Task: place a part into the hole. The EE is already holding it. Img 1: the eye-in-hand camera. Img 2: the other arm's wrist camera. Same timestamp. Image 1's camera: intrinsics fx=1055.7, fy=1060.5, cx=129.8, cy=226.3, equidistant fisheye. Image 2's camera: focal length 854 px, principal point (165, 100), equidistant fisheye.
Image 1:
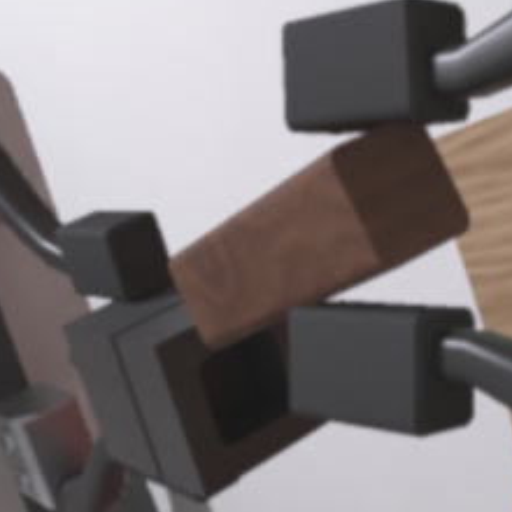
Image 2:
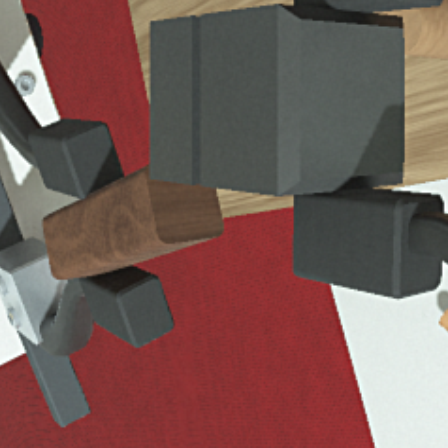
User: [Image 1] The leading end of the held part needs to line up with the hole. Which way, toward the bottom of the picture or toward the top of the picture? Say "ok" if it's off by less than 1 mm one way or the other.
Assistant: down
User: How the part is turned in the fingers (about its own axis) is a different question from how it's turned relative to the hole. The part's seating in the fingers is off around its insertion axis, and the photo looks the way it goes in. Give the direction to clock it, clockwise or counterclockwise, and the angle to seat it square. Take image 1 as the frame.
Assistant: clockwise, 19°
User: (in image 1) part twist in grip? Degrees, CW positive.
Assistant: -19°
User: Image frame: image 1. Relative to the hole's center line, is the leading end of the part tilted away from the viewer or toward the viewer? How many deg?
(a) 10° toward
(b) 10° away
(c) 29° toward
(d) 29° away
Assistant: b
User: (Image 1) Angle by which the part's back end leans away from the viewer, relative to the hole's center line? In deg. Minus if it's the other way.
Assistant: -10
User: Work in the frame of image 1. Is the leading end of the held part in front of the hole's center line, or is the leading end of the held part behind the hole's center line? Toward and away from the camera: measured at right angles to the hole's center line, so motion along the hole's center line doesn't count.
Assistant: in front
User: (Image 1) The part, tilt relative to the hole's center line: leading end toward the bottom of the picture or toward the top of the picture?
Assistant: down
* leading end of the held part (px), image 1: (227, 286)
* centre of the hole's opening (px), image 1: (247, 386)
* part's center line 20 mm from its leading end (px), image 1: (328, 231)
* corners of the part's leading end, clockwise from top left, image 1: (163, 258), (244, 223), (287, 312), (208, 352)
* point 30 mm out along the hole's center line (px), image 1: (444, 432)
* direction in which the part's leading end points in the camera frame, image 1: [-0.35, 0.28, 0.89]
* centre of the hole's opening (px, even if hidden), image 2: (212, 100)
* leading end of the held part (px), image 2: (185, 200)
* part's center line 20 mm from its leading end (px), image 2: (110, 231)
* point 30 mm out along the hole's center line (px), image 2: (93, 100)
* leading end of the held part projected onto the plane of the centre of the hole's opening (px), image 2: (205, 203)
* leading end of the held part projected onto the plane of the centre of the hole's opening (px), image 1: (205, 284)
